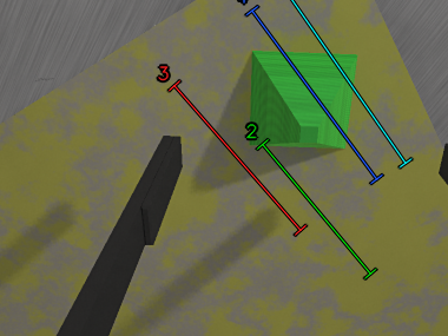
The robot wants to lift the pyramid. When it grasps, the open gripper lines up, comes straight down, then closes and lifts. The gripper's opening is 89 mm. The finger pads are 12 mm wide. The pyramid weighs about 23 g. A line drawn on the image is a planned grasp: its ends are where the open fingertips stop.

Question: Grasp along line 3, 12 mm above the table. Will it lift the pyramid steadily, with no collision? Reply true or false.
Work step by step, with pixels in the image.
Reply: Open fingertips: (174, 85) and (300, 230)
Way in: clear.
Between the pads: nothing. They close 8 mm to the side of it.
Answer: false
